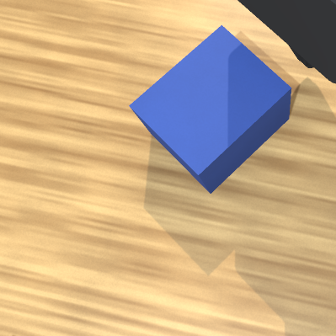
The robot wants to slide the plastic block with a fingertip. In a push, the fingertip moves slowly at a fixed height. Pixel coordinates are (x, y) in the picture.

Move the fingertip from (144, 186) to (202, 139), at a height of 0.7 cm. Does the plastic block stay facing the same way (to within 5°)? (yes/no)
yes
